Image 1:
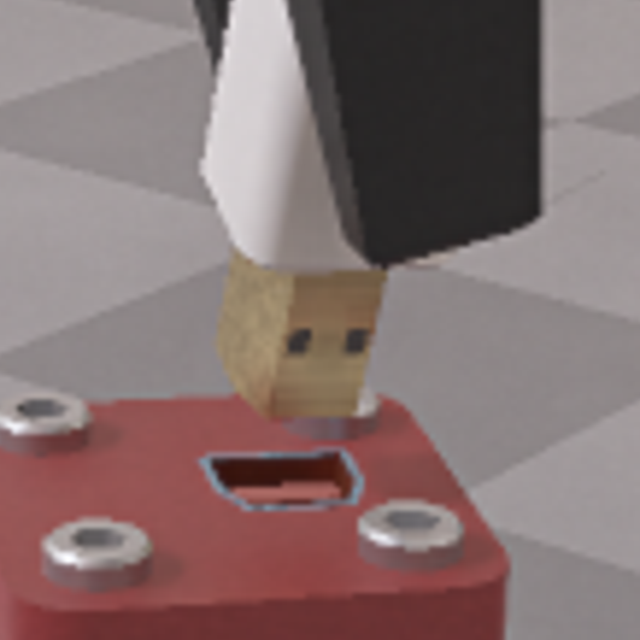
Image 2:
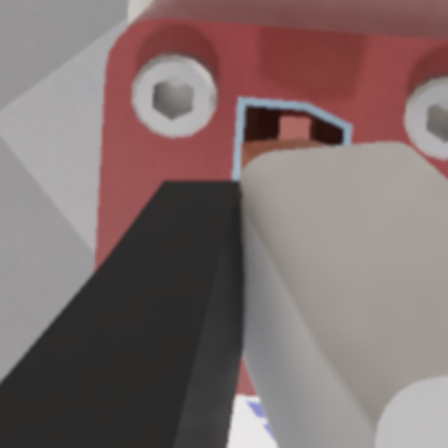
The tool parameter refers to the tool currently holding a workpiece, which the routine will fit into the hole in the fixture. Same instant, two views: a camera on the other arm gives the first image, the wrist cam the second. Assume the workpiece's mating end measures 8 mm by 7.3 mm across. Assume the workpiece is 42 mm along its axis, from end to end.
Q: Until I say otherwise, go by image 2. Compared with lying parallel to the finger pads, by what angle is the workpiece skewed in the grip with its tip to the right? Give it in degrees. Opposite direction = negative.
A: -15.9
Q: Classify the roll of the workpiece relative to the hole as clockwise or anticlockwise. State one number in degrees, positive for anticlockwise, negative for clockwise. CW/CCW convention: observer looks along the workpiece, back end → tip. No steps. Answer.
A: 4.7
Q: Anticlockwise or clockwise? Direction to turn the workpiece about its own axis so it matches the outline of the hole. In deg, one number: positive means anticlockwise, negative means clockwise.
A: -4.7
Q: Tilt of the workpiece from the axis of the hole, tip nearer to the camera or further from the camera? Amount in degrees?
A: 7.2° further
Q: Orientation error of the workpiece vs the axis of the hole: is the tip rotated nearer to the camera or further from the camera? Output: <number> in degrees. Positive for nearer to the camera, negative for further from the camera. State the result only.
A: -7.2
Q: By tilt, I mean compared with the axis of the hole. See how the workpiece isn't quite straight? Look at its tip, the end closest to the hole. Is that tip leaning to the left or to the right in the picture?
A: Left
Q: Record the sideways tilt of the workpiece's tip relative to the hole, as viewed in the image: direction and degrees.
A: Left, 14.9°
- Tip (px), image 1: (293, 383)
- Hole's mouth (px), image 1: (287, 480)
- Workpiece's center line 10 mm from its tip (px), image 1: (322, 244)
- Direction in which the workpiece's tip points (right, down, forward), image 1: [-0.17, 0.78, 0.61]
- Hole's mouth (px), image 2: (291, 161)
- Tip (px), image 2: (292, 193)
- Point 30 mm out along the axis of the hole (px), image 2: (240, 358)
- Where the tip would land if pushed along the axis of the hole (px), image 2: (300, 162)
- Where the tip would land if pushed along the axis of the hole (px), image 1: (289, 484)
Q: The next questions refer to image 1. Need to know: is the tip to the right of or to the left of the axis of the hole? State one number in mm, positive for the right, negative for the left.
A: 0.2
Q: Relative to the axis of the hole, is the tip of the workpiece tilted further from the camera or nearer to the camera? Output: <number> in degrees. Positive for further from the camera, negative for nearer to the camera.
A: 14.5
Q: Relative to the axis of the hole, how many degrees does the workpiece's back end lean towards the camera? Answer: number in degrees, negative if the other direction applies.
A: 14.5
